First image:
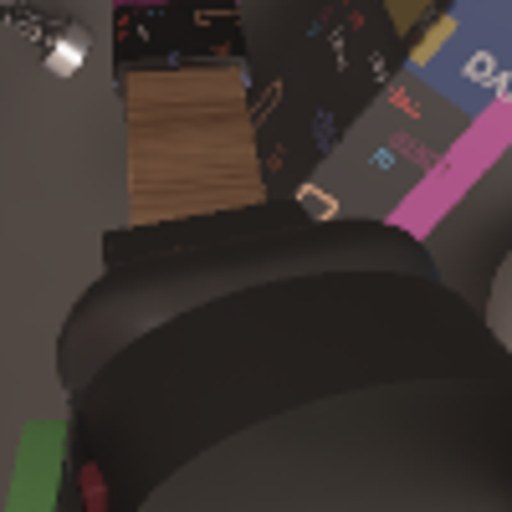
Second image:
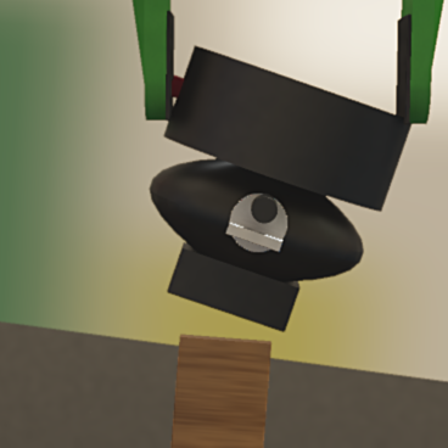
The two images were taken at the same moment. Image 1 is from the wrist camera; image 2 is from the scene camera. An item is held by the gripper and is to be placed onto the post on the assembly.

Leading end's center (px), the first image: [201, 247]
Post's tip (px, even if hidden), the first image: [203, 256]
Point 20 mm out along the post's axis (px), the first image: [211, 330]
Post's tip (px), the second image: [225, 339]
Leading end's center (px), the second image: [225, 308]
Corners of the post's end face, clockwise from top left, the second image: [180, 334], [271, 341], [271, 343], [179, 336]
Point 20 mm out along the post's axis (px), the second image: [232, 255]
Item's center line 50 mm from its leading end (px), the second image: [293, 113]
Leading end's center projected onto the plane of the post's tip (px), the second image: [223, 334]
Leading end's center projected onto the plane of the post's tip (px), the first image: [198, 225]

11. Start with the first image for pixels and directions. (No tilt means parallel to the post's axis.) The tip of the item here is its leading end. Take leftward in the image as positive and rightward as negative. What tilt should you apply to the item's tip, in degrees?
-14°

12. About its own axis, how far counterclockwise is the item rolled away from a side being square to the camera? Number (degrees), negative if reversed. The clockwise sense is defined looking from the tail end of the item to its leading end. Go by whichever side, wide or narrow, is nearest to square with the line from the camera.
-25

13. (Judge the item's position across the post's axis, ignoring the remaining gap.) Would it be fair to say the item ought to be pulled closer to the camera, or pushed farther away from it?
pushed

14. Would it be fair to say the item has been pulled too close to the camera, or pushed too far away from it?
pulled

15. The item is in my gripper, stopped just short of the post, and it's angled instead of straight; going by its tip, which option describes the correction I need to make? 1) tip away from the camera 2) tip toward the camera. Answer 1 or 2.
1

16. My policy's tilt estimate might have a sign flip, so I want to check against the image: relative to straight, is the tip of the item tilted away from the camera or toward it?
The tip is tilted toward the camera.

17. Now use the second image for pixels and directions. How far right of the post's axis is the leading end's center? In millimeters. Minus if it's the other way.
-0.6

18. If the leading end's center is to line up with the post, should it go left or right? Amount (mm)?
Right, 0.6 mm
